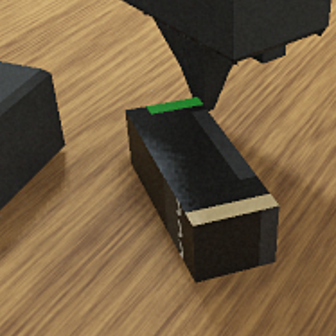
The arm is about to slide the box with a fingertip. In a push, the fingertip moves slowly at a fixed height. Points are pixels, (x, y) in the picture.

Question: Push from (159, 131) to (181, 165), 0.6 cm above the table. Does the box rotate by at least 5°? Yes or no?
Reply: No
